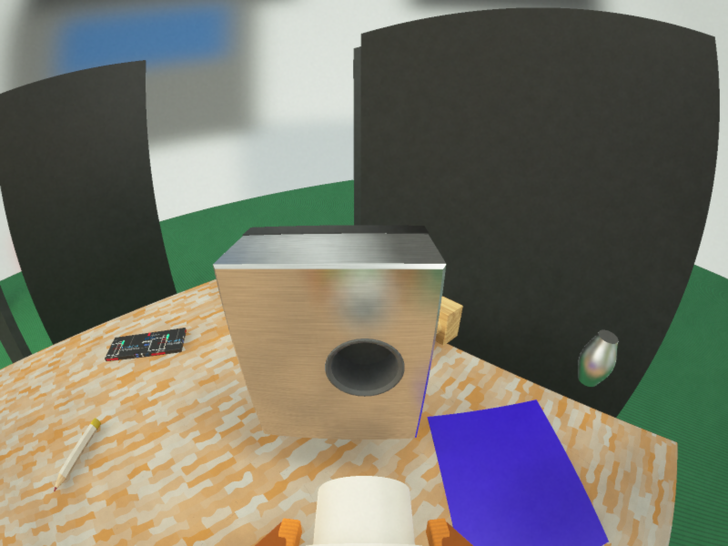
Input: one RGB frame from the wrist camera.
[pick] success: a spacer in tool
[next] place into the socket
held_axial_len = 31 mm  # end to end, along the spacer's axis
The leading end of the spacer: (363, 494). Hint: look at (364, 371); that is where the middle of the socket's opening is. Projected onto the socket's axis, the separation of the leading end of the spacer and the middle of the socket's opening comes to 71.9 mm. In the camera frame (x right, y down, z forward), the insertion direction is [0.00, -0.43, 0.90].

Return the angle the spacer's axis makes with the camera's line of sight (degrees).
67
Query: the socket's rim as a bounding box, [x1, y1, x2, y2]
[330, 345, 398, 393]
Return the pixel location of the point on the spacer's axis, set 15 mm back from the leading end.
(363, 525)
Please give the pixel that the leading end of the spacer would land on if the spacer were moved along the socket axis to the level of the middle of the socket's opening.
(363, 379)
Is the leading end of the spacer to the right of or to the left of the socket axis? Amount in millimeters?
0.5 mm left
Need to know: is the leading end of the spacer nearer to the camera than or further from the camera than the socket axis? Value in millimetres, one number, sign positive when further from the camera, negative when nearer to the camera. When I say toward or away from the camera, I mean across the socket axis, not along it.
6.7
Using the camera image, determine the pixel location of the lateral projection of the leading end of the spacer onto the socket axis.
(365, 488)
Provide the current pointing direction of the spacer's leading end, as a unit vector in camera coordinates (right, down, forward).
[0.00, -0.43, 0.90]
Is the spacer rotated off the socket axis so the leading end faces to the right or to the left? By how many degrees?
0°
